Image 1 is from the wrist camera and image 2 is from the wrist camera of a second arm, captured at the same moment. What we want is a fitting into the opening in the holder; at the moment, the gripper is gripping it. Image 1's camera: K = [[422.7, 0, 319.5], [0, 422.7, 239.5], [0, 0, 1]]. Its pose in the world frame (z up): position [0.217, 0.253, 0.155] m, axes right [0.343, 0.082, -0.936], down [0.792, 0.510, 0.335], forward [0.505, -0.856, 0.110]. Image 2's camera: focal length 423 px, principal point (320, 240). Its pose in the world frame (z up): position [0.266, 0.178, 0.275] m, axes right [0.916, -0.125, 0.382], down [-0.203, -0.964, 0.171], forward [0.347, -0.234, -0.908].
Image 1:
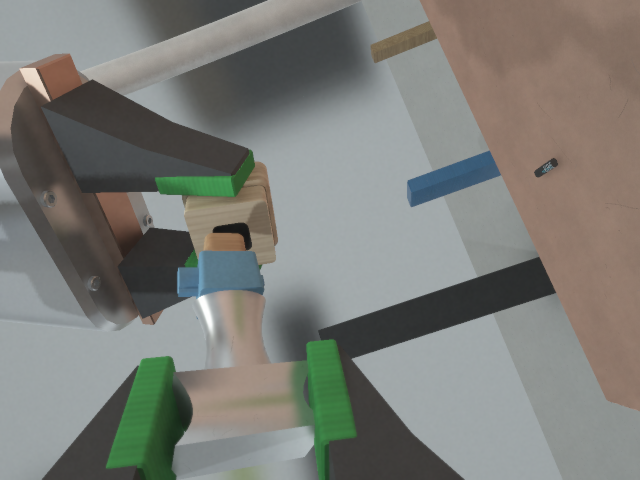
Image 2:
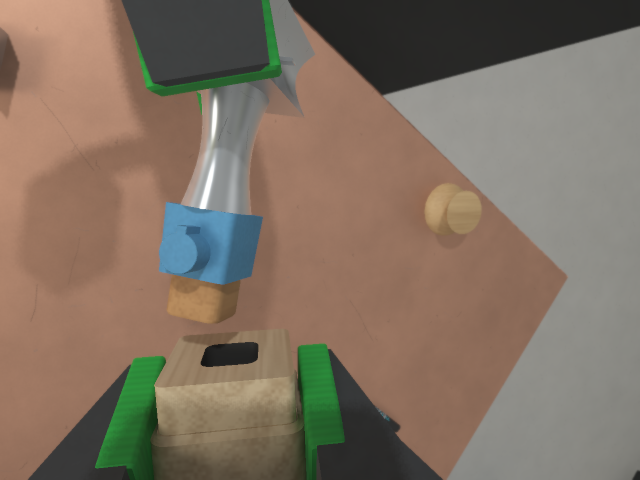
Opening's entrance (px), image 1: (232, 238)
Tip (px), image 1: (222, 245)
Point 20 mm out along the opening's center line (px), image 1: (232, 281)
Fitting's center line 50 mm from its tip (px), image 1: (245, 420)
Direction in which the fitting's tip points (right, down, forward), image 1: [-0.24, -0.73, 0.64]
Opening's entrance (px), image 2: (230, 353)
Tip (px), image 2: (201, 313)
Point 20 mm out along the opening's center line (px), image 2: (224, 256)
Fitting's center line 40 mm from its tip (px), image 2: (234, 106)
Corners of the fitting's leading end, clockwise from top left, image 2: (163, 313), (191, 303), (236, 314), (214, 325)
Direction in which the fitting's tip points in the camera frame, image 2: [-0.17, 0.98, 0.06]
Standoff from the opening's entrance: 0.0093 m
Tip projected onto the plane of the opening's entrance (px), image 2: (205, 359)
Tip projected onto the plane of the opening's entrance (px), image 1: (223, 227)
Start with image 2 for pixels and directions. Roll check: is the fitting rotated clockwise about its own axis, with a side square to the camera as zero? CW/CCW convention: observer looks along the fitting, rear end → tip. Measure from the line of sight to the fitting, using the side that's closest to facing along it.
Yes
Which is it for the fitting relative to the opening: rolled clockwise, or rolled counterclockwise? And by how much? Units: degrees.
Clockwise, 18.9°
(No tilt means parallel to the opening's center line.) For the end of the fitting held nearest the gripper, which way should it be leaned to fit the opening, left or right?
left
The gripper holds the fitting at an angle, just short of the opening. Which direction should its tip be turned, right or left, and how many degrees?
Right, 12.2 degrees
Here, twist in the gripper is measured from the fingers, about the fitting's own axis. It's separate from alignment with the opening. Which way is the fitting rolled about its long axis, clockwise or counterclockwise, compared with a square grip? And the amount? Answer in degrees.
Clockwise, 15.4°
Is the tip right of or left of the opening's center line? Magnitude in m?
Left, 0.0050 m
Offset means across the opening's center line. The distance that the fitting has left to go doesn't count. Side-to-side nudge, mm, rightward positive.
5.0 mm
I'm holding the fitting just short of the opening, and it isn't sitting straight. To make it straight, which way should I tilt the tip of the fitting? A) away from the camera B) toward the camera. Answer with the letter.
A
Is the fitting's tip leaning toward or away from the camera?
It's leaning toward the camera.
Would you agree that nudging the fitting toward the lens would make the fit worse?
Yes
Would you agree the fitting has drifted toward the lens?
Yes
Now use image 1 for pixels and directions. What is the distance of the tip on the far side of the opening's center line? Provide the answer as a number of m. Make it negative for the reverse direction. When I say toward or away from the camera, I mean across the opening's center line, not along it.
-0.0042
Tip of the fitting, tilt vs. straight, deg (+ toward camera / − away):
10.8°
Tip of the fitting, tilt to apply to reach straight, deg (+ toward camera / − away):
-10.8°
